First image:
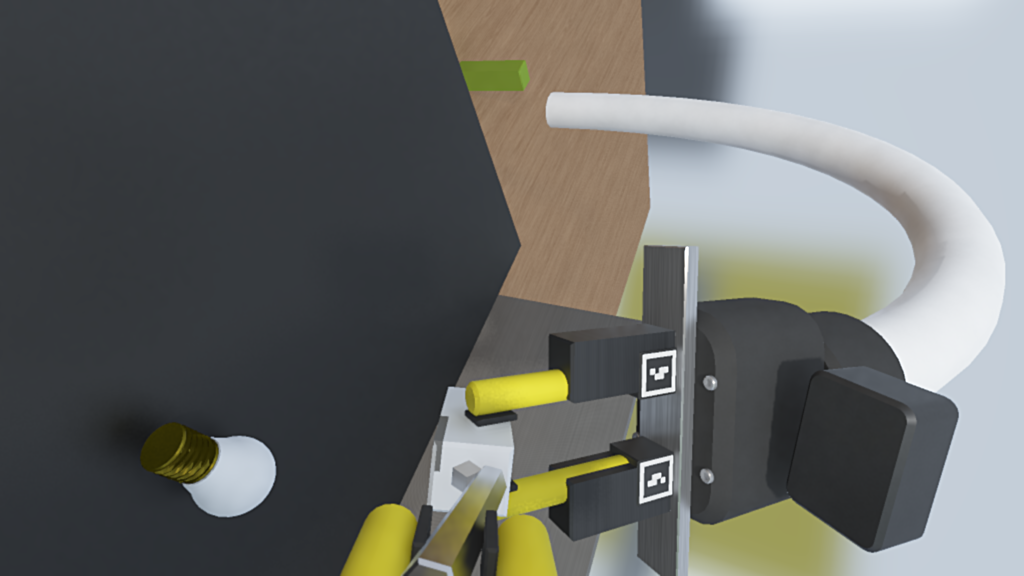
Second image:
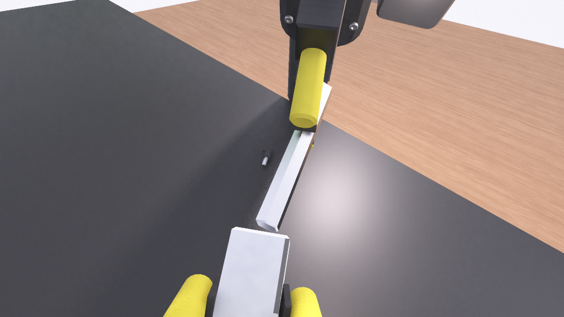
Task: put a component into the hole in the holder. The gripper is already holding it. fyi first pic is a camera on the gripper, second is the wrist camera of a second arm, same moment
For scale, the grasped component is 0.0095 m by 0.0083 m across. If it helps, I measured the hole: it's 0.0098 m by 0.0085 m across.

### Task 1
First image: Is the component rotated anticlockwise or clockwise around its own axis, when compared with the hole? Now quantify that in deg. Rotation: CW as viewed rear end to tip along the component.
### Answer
Anticlockwise, 23 degrees

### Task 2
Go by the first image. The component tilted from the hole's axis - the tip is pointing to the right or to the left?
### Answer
Right

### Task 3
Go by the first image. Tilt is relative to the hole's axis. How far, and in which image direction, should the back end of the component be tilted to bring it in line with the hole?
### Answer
8° to the right

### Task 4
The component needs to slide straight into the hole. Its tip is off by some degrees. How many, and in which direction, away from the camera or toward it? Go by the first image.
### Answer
12 degrees, away from the camera.

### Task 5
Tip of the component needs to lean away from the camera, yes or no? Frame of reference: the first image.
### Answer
No

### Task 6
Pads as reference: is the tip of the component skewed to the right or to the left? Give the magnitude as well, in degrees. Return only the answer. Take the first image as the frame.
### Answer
Right, 9 degrees
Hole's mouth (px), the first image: [467, 477]
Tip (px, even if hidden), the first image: [490, 482]
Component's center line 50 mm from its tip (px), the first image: [455, 544]
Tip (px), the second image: [266, 226]
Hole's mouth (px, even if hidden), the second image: [266, 234]
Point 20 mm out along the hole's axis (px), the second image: [275, 184]
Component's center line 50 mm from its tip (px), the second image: [309, 121]
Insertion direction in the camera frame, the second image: [-0.17, 0.92, -0.35]
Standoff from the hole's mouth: 2 mm
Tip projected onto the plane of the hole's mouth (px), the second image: [265, 233]
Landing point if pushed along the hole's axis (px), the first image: [490, 478]

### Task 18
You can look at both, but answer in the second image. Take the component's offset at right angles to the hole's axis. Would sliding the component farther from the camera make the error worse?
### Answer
No

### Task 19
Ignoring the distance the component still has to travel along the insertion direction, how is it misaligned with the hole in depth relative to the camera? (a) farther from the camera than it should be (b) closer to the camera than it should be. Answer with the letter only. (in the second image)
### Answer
b

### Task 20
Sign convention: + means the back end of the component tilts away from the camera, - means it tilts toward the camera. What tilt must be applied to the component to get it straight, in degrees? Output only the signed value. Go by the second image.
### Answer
-8

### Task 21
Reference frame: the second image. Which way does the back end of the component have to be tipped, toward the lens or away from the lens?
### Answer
Toward the lens
